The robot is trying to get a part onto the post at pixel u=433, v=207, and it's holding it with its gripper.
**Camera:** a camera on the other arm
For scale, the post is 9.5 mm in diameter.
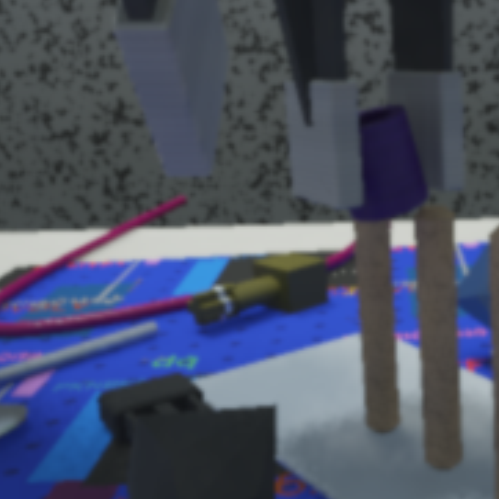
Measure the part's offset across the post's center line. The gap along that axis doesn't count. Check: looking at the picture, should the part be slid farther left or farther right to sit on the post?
Farther right
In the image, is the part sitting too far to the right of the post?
No
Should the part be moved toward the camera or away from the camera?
away from the camera
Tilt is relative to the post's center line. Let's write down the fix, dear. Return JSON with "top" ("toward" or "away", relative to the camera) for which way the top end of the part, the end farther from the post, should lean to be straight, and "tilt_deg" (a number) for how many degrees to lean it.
{"top": "away", "tilt_deg": 7}
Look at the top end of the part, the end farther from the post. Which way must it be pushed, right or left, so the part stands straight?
Right
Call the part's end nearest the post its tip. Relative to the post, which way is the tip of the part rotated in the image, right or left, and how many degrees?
Right, 13 degrees
